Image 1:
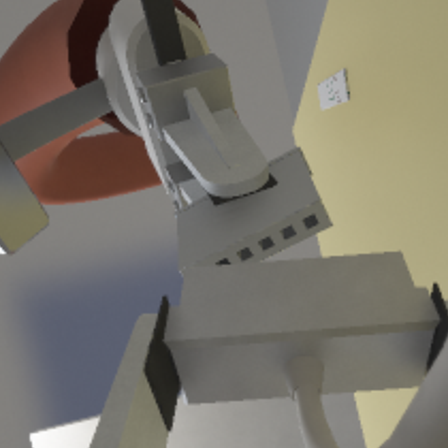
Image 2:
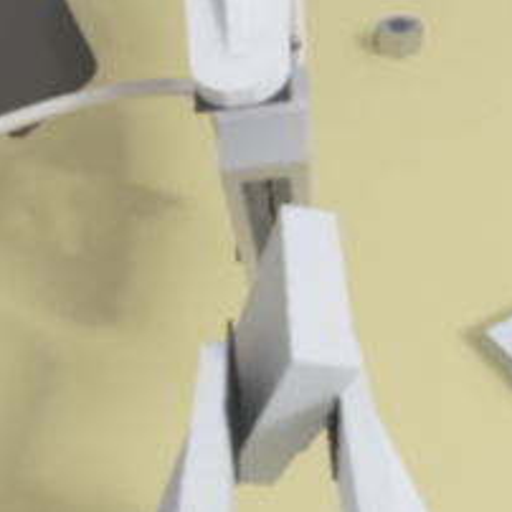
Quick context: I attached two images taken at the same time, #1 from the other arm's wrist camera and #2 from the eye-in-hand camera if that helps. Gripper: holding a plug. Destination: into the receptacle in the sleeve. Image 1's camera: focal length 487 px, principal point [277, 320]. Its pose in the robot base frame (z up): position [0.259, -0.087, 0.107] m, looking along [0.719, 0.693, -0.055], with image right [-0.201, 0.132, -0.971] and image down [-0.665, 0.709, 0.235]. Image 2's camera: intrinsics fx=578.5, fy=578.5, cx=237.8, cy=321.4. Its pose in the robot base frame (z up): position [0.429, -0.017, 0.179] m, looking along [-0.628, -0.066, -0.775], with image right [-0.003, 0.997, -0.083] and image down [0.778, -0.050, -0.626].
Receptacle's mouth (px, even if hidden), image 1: [294, 287]
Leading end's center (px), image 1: [255, 249]
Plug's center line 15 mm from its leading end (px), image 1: [248, 217]
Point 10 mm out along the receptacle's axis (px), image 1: [291, 260]
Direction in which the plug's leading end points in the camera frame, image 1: [0.16, 0.67, -0.72]
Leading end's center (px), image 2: [274, 287]
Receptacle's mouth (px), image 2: [275, 246]
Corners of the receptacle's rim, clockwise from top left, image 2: [240, 182], [290, 176], [302, 295], [264, 298]
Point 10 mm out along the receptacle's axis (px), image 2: [277, 287]
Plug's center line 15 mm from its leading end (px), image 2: [277, 357]
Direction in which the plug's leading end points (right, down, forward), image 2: [0.00, -0.80, 0.60]
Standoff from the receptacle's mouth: 15.6 mm
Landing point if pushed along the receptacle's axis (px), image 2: [270, 220]
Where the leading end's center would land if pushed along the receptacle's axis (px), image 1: [256, 289]
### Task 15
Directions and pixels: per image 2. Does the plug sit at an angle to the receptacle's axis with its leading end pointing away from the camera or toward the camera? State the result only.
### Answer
Away
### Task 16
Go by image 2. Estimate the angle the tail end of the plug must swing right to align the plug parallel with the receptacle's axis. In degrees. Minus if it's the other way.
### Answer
0
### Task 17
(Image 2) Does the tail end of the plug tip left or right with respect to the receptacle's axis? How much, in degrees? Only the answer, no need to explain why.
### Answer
0°
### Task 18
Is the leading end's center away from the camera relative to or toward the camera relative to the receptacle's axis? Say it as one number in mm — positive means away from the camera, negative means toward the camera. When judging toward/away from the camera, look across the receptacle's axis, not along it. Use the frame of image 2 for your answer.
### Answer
-8.5
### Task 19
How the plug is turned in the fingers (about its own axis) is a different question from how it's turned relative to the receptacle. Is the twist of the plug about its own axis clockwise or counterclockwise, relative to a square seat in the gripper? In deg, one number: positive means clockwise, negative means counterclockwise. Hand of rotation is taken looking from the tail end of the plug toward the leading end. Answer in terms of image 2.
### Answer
18
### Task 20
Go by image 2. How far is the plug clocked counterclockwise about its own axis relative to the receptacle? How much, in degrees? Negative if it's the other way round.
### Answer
-22
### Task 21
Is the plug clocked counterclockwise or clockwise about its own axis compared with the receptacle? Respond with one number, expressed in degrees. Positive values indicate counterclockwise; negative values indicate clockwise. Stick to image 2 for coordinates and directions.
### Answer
-22
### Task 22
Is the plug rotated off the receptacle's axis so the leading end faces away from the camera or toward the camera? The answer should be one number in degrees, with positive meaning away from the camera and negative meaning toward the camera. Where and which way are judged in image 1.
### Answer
-1
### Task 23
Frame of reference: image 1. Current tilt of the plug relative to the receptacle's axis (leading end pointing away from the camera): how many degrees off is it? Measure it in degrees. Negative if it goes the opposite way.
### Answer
-1
